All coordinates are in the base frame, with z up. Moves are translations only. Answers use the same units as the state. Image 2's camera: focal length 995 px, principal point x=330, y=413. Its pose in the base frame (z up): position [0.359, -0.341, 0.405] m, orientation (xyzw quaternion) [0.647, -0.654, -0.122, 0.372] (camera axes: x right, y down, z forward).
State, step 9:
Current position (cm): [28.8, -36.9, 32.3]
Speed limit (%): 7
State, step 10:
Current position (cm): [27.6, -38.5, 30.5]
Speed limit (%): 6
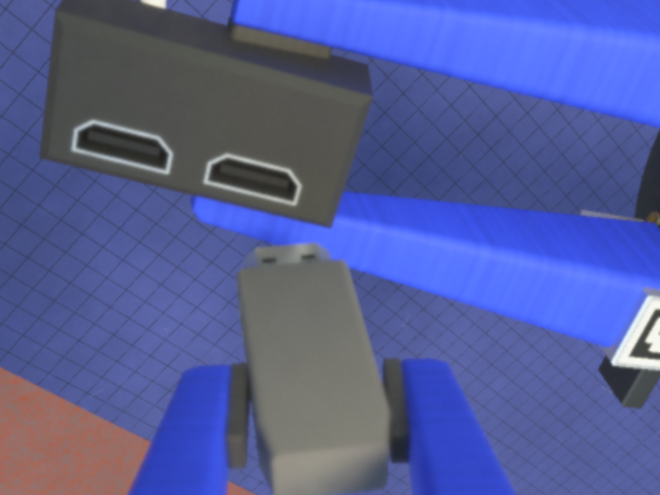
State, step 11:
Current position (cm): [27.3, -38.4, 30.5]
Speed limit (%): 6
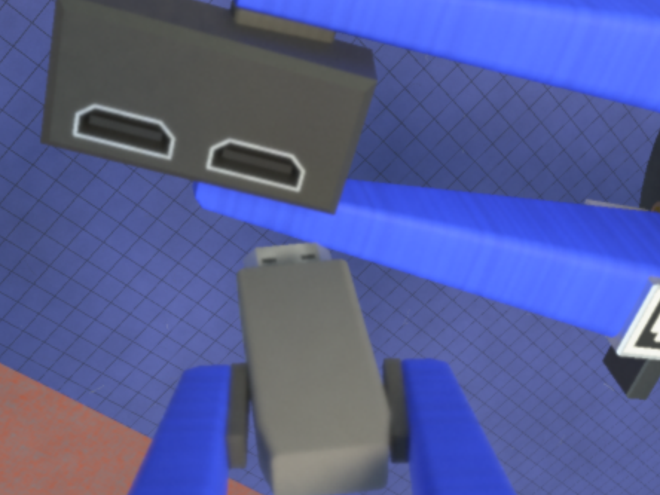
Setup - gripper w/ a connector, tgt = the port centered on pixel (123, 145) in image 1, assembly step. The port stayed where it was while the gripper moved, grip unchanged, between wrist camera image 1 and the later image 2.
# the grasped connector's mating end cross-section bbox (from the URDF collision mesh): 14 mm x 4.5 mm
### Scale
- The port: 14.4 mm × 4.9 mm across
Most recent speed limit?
6%
